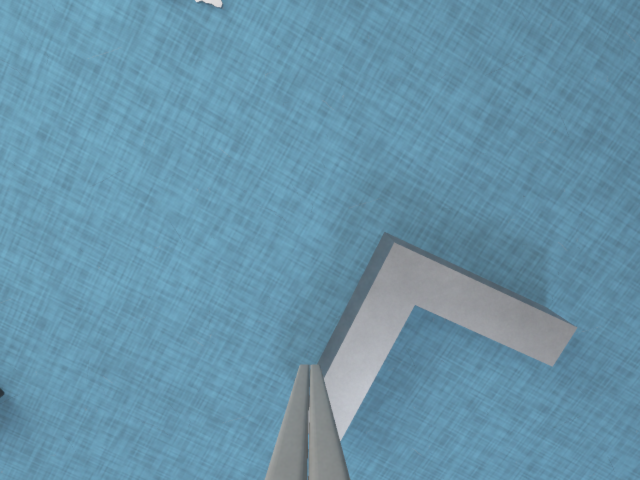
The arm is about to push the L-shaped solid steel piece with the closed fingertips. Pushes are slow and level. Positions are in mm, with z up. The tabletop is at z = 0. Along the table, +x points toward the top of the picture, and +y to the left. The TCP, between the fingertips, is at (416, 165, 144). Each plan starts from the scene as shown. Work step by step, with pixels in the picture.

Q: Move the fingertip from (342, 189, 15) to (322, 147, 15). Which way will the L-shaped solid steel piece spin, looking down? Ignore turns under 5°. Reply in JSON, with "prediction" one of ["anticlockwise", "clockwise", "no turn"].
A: Center of mass: (413, 324)
Path: (275, 369) to (339, 395)
Looking along the push, its line passes 67 mm right of the center of mass.
Pushing on the right turns it counterclockwise.
Answer: {"prediction": "anticlockwise"}

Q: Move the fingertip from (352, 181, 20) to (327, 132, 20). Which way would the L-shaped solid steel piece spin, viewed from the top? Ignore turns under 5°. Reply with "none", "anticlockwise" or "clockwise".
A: Center of mass: (413, 324)
Path: (287, 360) to (362, 394)
Looking along the push, its line passes 57 mm right of the center of mass.
Pushing on the right turns it counterclockwise.
Answer: anticlockwise

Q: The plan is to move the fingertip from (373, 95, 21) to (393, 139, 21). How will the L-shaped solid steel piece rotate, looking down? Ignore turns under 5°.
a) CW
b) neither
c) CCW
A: Center of mass: (413, 324)
Path: (421, 330) to (352, 299)
The line of the push goes through the center of mass.
That leaves almost no lever to turn it.
Answer: b
